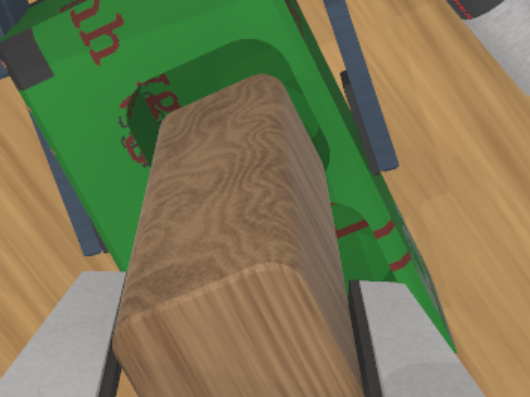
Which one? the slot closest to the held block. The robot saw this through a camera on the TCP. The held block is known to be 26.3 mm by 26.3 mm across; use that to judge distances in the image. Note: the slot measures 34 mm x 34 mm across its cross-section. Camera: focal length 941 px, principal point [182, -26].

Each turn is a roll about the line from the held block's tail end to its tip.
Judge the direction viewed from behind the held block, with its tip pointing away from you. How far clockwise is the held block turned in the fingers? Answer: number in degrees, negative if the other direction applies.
-27

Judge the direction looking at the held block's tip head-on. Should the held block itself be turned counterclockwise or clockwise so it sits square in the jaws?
counterclockwise
